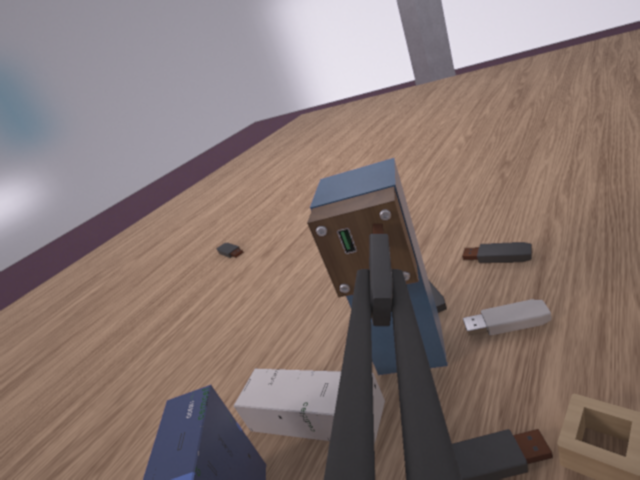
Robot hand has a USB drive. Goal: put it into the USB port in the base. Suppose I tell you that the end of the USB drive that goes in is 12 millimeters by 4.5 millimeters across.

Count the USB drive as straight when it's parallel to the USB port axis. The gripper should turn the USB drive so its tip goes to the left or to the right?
So the tip goes to the right.
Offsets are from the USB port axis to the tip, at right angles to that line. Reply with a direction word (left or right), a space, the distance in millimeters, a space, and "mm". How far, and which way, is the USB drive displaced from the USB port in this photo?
right 13.5 mm
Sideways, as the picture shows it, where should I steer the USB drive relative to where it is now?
Further left
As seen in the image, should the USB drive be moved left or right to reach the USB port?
Left
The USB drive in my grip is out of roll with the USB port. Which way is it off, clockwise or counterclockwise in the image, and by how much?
Clockwise, by 16.9°.
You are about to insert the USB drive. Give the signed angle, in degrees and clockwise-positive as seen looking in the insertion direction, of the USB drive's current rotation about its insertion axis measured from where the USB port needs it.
+16.9°
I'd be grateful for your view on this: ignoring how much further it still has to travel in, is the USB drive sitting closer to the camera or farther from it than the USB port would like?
closer
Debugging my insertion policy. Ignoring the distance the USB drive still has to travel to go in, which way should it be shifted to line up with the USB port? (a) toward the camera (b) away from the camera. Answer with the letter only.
b
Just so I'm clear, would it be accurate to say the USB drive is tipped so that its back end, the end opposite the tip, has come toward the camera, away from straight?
No
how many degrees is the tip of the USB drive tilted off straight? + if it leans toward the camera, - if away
+4.1°
